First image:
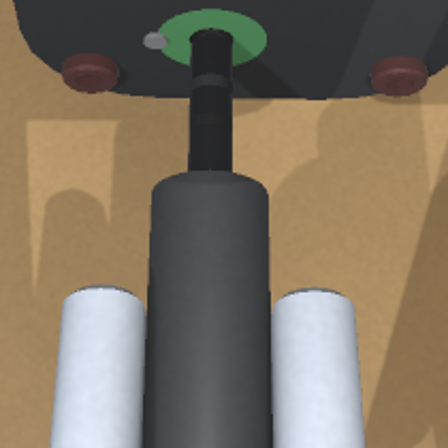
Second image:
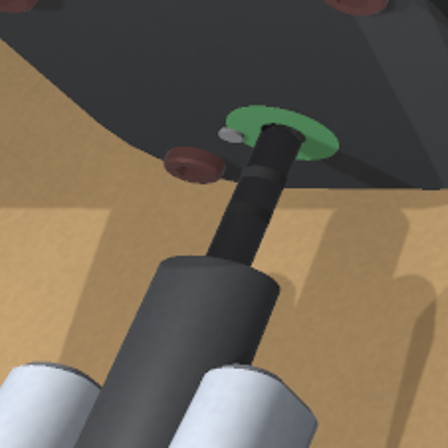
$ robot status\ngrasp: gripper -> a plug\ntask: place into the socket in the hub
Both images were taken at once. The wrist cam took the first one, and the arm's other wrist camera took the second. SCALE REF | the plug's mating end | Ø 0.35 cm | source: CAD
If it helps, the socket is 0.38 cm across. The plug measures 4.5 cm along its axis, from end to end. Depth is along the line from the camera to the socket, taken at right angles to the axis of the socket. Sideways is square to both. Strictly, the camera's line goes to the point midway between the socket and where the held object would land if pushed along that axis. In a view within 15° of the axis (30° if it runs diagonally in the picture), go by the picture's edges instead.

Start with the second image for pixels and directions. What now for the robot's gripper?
It's lined up and straight, so slide it straight in.
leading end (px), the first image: (211, 40)
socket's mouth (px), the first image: (211, 39)
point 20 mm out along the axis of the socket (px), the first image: (209, 268)
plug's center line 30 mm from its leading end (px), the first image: (207, 408)
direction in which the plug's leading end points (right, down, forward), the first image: [0.02, -0.81, 0.59]
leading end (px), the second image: (282, 135)
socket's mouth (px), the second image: (283, 133)
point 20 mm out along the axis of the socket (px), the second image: (192, 347)
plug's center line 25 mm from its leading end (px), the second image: (164, 410)
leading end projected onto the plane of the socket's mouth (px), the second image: (283, 133)
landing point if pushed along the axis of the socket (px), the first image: (211, 39)

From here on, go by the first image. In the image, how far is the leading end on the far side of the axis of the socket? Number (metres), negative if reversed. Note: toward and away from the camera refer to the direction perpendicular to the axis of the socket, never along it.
0.0000
